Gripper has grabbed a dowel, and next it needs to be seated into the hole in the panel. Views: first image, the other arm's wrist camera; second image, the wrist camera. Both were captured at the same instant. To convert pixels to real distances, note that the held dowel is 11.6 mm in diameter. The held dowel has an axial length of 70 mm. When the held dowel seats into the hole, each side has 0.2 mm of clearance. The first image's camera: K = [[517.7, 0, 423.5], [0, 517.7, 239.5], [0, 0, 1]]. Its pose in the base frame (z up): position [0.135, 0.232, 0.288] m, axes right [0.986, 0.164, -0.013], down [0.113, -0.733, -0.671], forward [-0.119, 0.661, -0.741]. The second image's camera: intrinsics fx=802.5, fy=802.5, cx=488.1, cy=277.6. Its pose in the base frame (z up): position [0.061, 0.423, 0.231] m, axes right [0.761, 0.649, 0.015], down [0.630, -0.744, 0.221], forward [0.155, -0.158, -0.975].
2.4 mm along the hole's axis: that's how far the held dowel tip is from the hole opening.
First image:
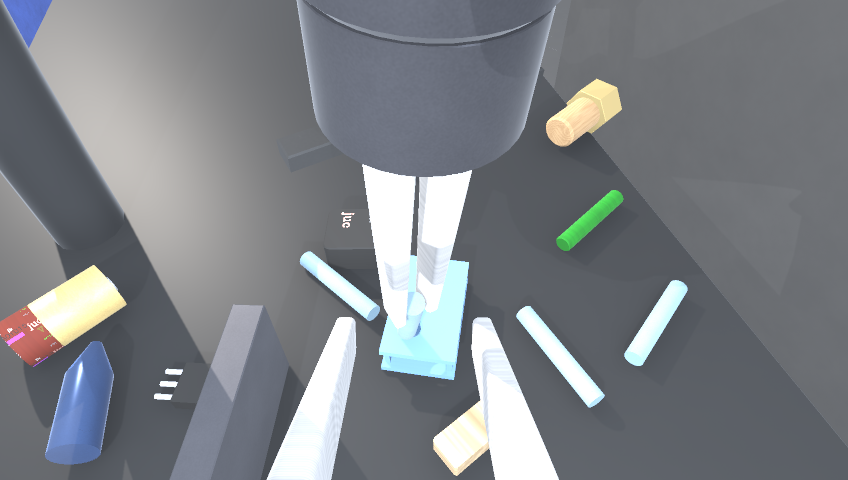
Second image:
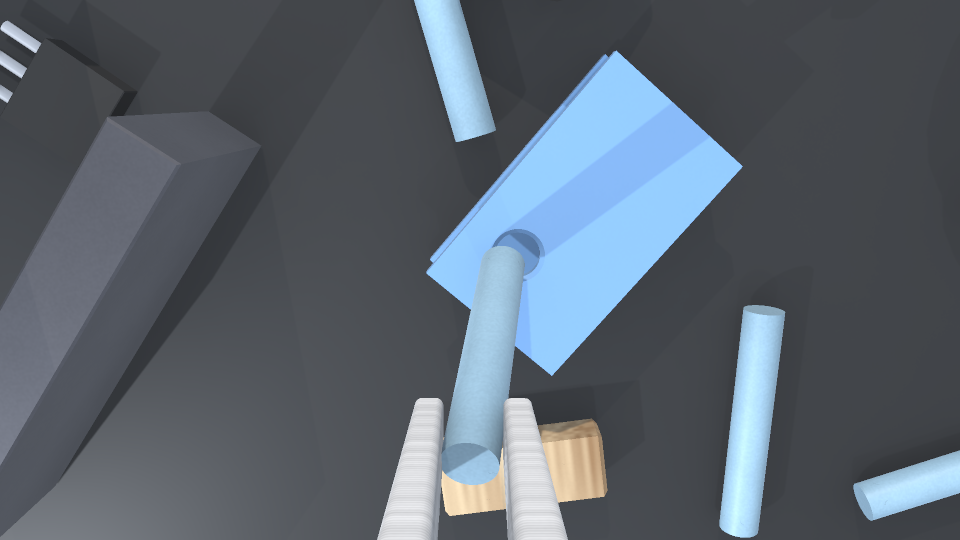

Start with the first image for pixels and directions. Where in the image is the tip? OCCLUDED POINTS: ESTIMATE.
(406, 330)
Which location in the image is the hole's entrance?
(411, 326)
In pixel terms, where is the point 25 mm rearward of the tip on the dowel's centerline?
(408, 321)
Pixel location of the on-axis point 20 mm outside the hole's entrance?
(409, 307)
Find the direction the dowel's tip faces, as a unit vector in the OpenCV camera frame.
[-0.07, 0.34, 0.94]
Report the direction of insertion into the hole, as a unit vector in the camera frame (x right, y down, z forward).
[0.01, 0.67, 0.74]
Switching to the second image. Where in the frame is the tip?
(502, 264)
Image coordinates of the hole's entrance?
(517, 255)
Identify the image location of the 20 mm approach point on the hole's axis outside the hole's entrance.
(522, 271)
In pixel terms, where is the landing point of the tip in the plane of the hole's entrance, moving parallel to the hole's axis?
(502, 262)
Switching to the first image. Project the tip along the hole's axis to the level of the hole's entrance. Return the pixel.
(406, 332)
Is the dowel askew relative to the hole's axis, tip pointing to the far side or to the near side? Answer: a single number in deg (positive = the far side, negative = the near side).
22
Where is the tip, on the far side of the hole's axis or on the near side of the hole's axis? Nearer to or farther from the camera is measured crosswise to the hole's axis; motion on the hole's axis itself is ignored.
near side
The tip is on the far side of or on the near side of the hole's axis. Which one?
near side
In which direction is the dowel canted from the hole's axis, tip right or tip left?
left
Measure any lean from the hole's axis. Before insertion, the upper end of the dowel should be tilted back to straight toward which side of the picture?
Left
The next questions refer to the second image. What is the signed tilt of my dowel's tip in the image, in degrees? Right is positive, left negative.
7°
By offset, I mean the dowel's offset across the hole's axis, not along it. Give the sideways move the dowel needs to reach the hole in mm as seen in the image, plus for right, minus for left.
+4.0 mm
